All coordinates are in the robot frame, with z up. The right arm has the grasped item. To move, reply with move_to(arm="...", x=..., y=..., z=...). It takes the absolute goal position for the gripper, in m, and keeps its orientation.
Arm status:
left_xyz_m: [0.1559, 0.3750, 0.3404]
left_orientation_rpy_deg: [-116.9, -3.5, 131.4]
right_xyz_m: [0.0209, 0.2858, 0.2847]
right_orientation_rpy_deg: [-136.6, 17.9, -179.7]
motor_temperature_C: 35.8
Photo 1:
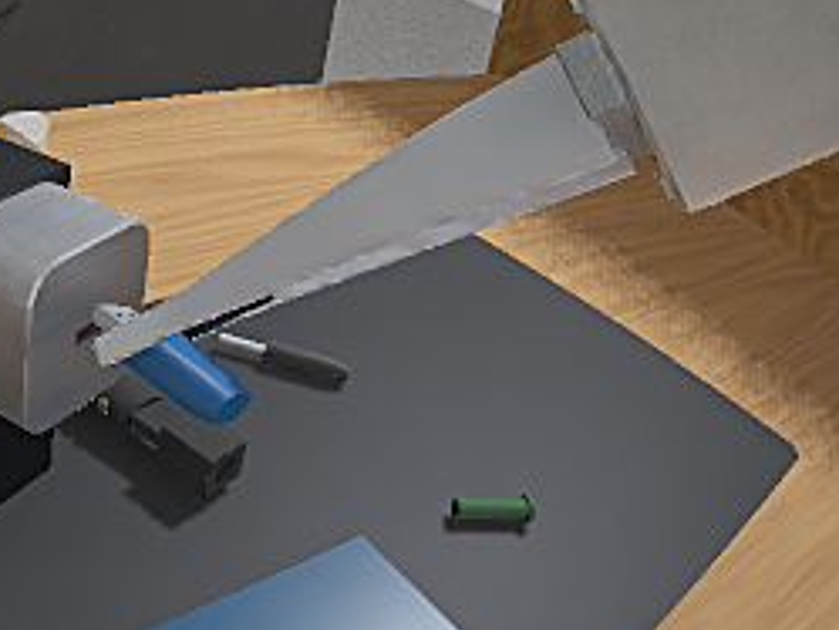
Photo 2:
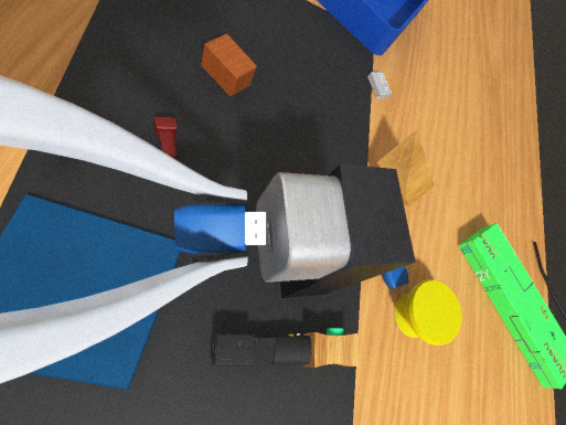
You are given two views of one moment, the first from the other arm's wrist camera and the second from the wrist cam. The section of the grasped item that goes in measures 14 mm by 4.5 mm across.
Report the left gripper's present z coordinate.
0.3404
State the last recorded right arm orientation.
[-136.6, 17.9, -179.7]
